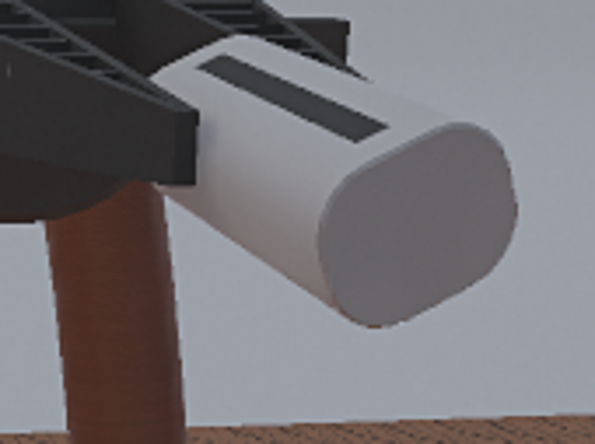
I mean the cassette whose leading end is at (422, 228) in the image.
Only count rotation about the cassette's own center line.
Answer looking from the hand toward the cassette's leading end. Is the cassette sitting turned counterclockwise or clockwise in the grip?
clockwise
